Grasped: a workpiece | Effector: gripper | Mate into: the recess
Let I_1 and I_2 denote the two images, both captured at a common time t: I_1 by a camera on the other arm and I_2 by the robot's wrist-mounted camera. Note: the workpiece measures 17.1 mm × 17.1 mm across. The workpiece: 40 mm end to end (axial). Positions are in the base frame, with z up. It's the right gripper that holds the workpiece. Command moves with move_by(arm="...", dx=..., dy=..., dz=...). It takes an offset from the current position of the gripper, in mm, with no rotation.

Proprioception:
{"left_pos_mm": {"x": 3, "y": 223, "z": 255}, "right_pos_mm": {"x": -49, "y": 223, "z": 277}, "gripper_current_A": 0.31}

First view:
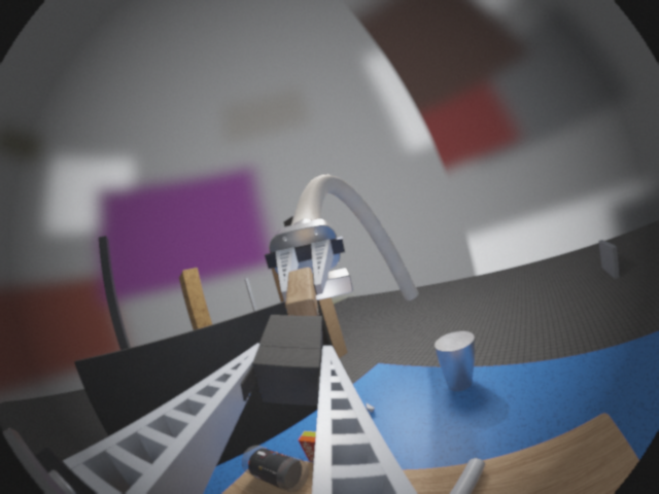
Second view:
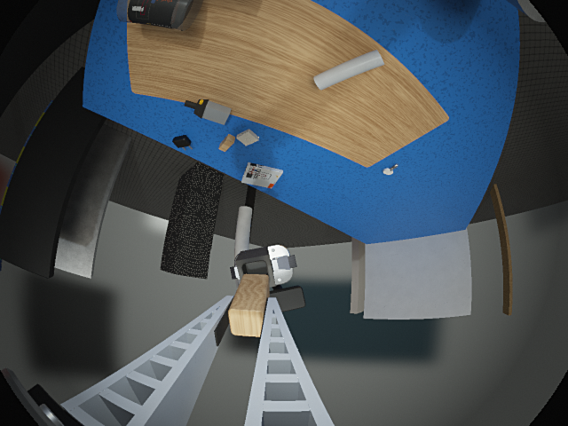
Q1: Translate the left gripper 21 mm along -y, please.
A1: move_by(arm="left", dx=0, dy=-21, dz=0)
